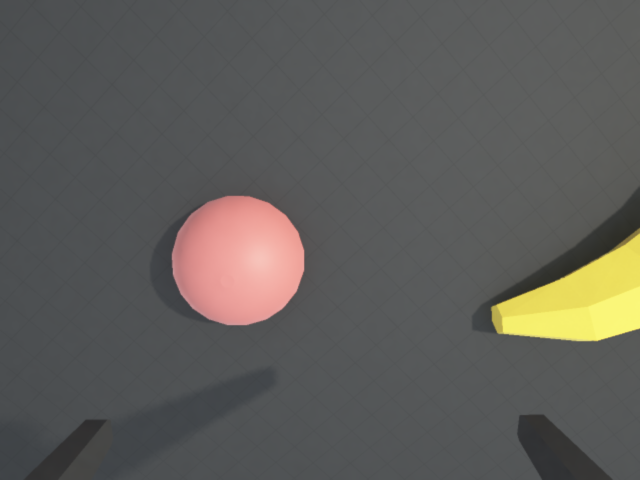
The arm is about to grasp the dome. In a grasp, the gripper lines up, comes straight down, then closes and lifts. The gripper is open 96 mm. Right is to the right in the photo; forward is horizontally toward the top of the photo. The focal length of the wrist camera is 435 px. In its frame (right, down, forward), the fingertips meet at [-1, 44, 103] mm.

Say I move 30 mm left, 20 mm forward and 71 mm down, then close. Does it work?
Yes
